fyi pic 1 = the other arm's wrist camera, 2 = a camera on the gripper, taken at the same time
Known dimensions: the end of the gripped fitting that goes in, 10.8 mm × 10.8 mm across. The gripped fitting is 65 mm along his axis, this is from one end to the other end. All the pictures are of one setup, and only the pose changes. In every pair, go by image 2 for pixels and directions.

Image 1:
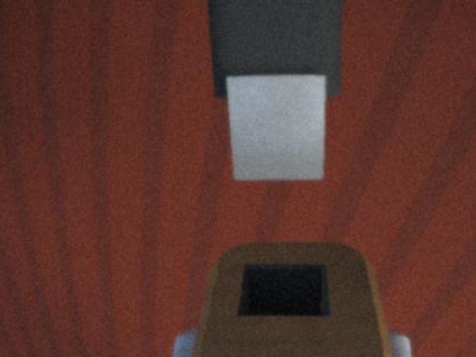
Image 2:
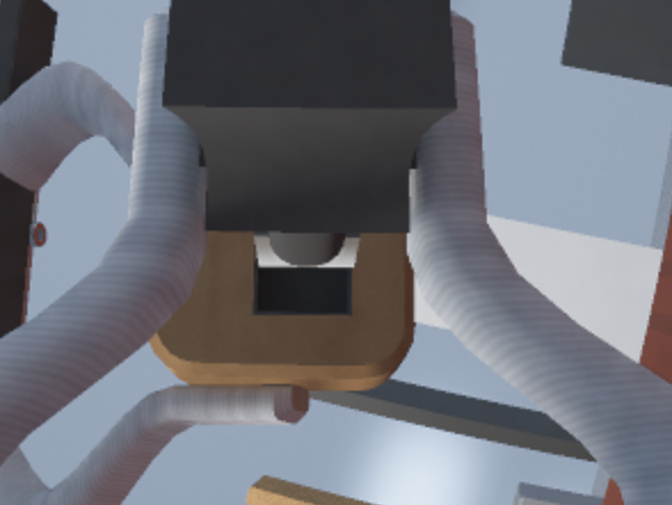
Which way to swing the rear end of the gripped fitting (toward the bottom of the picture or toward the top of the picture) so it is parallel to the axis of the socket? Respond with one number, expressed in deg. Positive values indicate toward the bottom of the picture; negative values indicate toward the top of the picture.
0
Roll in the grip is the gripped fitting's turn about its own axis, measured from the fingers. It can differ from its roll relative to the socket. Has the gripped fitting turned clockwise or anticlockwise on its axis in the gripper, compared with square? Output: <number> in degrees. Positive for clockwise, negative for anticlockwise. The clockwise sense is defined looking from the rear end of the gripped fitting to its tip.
0
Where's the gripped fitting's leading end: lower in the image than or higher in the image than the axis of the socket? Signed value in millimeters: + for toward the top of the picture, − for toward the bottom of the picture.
0.4
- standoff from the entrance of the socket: 20.1 mm

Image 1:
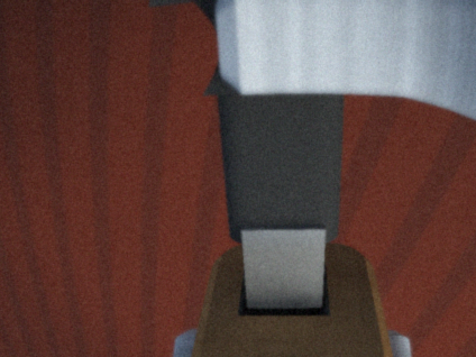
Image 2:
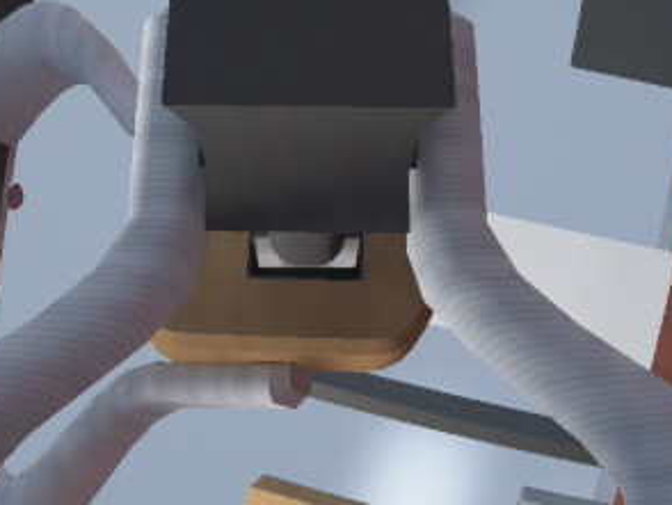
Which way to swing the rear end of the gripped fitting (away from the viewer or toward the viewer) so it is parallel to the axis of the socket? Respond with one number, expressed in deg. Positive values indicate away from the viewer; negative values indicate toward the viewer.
0
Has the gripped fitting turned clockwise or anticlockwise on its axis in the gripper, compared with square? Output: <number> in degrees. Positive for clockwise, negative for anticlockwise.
0
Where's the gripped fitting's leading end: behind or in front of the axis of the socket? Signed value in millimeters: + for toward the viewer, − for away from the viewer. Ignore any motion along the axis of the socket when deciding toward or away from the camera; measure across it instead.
0.0
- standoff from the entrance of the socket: 0.1 mm

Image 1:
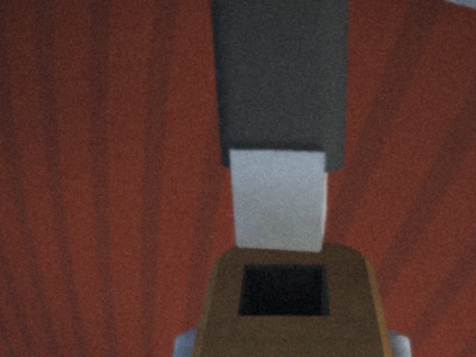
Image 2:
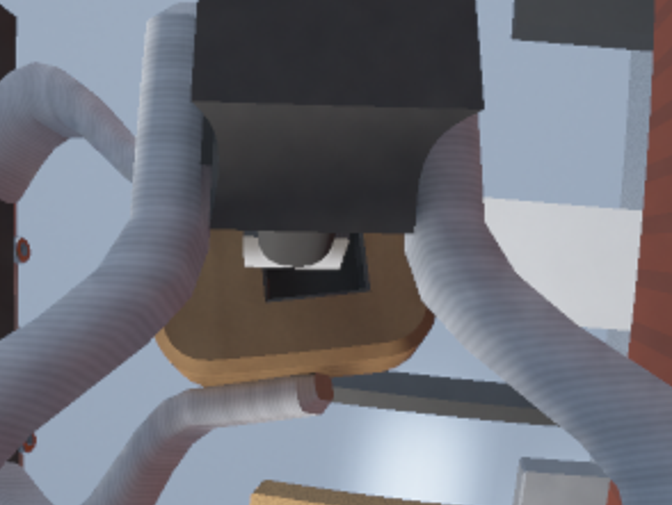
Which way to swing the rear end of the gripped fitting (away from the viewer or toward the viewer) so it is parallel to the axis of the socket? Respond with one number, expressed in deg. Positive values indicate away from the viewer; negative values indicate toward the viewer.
0
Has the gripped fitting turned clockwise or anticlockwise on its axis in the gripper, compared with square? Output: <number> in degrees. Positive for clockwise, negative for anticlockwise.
0
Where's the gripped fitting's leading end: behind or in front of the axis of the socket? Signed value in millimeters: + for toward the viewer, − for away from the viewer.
0.3
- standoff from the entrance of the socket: 11.4 mm

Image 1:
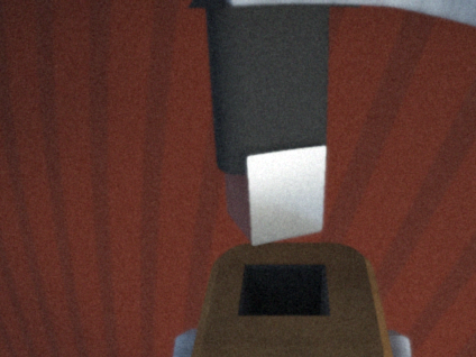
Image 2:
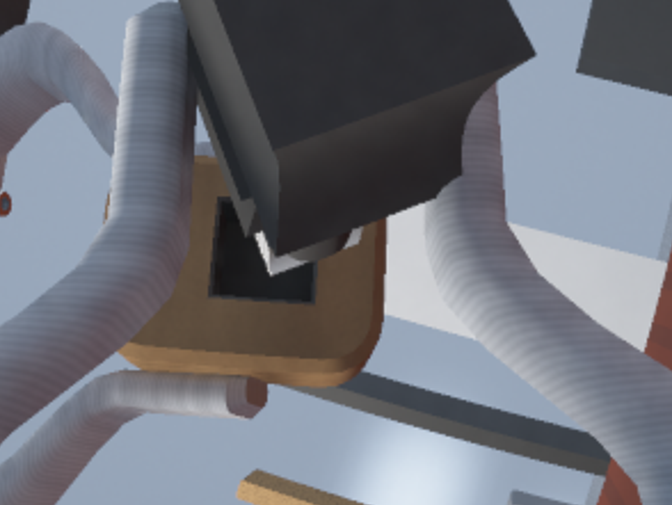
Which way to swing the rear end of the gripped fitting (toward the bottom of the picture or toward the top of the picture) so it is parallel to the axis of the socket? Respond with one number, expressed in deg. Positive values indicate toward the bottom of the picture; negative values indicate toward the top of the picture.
-1
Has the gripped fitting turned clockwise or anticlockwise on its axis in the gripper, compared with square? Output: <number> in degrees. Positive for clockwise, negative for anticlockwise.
-22
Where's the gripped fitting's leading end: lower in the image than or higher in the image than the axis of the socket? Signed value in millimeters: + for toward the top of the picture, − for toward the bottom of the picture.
1.4
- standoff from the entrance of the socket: 9.2 mm

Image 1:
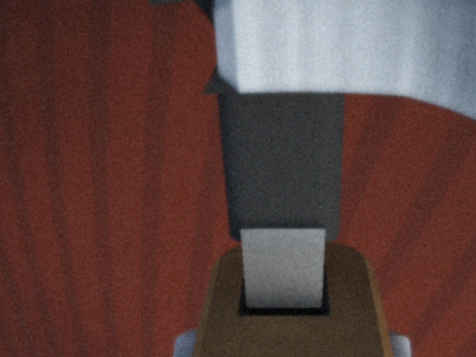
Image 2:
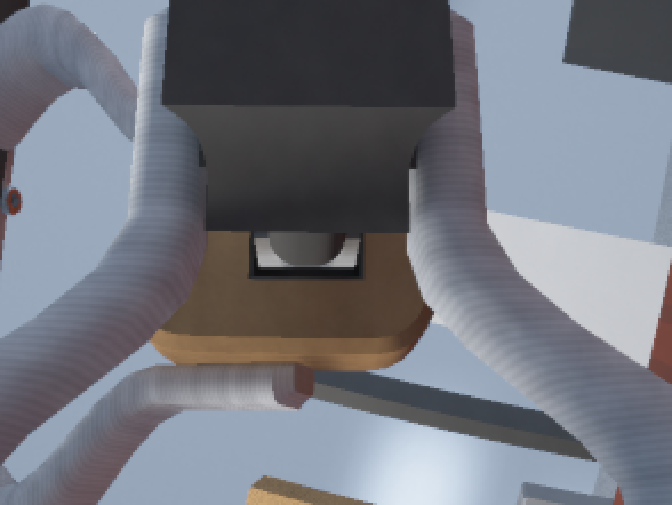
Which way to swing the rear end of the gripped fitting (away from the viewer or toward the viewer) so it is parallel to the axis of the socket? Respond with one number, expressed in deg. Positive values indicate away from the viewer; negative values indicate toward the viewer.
0
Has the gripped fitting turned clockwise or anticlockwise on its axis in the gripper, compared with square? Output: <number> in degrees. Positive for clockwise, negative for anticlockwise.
0
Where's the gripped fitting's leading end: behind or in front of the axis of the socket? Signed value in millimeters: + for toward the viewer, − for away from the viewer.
0.0
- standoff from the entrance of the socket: 0.3 mm
